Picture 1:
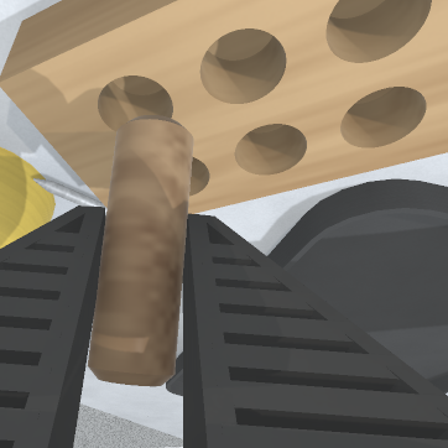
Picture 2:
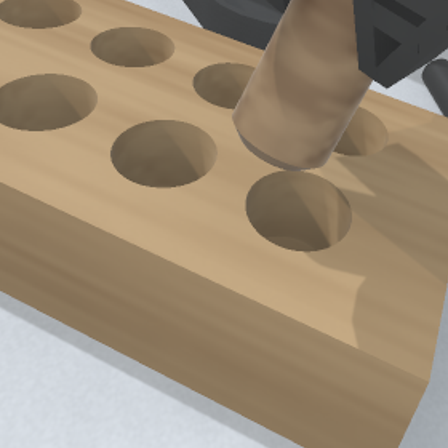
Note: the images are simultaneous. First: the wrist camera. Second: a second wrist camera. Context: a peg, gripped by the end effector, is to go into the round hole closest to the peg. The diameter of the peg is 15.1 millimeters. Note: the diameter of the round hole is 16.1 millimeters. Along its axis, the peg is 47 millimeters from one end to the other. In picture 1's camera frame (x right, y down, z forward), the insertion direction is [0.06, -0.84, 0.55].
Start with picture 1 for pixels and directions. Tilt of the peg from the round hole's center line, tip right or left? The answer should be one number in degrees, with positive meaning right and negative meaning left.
+1

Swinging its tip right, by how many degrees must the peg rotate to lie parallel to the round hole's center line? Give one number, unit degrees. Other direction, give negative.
-1

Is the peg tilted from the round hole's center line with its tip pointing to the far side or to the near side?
near side

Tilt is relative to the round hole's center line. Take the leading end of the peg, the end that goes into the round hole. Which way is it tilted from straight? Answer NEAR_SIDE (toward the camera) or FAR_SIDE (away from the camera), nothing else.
NEAR_SIDE

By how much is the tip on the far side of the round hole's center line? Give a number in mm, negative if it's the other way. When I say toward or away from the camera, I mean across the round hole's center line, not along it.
-3.2

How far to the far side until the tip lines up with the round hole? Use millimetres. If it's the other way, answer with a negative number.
+3.2
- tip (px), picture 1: [155, 129]
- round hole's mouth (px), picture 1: [135, 108]
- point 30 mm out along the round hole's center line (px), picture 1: [122, 222]
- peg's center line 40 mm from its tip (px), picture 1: [134, 338]
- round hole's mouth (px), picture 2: [299, 207]
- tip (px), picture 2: [274, 146]
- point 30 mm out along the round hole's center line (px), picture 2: [341, 32]
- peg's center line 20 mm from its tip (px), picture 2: [340, 25]
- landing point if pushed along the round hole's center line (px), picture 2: [264, 195]
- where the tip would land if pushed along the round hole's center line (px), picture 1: [158, 98]

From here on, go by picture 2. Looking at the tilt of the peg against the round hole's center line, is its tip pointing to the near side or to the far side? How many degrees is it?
near side, 14 degrees

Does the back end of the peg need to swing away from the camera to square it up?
No
